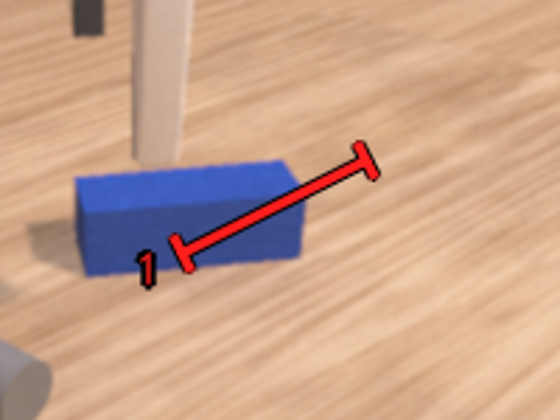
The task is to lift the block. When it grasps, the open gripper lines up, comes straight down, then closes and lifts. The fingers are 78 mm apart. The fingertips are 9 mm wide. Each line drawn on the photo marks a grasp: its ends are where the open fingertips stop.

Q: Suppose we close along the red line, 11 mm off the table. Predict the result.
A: It slips out as the fingers close.
